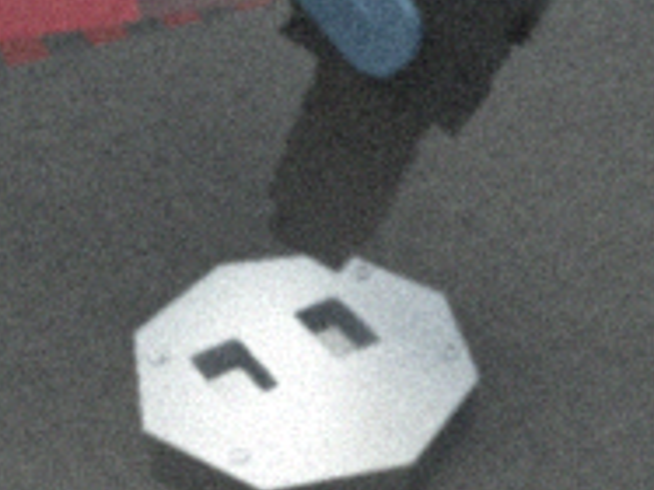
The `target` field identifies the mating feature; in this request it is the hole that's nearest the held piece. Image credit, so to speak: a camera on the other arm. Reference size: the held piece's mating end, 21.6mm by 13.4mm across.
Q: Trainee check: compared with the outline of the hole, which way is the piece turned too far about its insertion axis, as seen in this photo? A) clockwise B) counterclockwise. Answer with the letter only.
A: B
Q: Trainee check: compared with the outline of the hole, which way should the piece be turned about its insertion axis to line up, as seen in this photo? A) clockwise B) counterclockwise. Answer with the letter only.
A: A
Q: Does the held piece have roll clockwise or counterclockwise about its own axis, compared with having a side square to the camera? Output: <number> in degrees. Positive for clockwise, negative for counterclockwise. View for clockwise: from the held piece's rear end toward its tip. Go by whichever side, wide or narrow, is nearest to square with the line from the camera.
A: +10
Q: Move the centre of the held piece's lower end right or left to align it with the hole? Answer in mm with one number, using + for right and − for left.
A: +6
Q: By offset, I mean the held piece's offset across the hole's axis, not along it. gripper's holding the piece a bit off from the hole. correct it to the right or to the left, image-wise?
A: to the right
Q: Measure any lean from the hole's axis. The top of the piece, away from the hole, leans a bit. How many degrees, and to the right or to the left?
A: 20° to the right
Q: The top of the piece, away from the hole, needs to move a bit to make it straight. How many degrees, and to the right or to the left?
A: 20° to the left
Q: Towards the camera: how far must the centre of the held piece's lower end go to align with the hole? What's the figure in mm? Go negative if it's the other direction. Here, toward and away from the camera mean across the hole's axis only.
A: +4
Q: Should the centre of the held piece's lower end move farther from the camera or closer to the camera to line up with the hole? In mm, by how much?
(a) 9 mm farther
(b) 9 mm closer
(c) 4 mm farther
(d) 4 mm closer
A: d
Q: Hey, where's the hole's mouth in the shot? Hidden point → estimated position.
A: (336, 325)
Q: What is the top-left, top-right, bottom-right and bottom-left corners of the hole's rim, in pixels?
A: (291, 312), (335, 294), (382, 339), (337, 359)
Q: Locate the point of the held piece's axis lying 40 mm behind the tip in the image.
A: (368, 113)
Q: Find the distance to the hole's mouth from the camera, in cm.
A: 27.2 cm
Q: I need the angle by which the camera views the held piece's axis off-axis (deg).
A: 54°
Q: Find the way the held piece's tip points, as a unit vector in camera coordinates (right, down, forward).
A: [-0.43, 0.68, 0.60]
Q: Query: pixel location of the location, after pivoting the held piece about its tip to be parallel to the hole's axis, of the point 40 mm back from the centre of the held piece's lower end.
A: (307, 100)
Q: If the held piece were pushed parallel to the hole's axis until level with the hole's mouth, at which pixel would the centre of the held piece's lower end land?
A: (313, 316)
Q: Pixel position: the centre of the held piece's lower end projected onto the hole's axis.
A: (335, 252)
